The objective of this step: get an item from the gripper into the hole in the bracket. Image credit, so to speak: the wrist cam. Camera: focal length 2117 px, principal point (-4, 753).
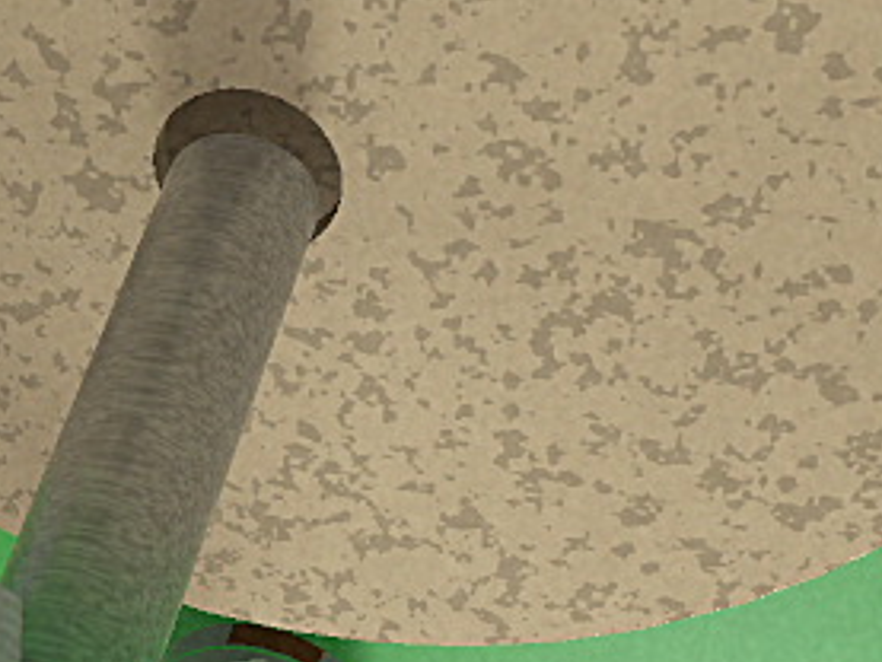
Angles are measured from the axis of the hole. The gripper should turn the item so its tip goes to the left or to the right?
So the tip goes to the right.
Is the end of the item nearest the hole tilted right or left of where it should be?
left
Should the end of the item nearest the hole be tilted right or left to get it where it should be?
right
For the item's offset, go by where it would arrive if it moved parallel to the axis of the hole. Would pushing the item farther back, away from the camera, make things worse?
Yes
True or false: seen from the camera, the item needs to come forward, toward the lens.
True
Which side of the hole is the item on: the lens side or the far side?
the far side
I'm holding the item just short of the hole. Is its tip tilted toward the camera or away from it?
Toward the camera.
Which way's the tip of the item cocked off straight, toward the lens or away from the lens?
Toward
